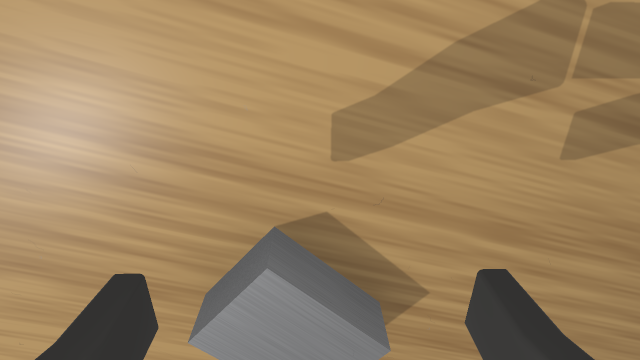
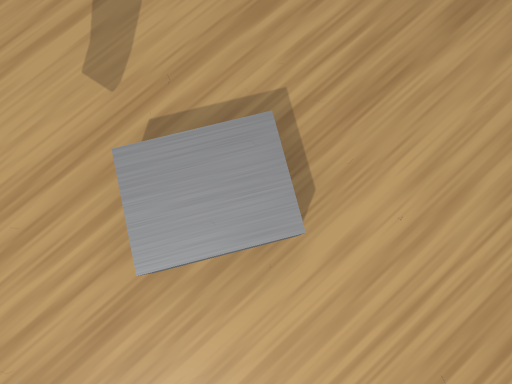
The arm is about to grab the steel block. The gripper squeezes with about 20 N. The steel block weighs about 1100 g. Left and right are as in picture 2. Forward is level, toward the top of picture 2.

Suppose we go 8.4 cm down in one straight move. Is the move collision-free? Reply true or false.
false
